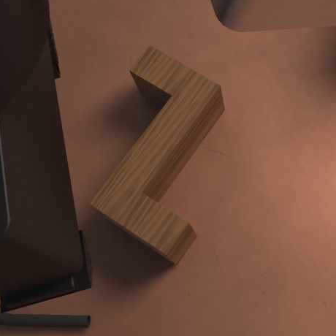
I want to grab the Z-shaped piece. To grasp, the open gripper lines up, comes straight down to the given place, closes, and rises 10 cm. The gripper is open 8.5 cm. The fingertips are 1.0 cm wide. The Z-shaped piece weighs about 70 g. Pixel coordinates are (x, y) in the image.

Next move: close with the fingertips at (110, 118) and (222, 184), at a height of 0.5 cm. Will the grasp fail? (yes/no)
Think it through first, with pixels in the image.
Way in: clear.
The fingers overlap it by 3.0 cm from their tips.
Width at the pads: 2.0 cm
Once gripped, the pads press on it head-on.
Weight: about 70 g
Center of mass: (162, 152), 0.5 cm horizontally from the middle of where it's gripped
The pads can hold that.
Answer: no
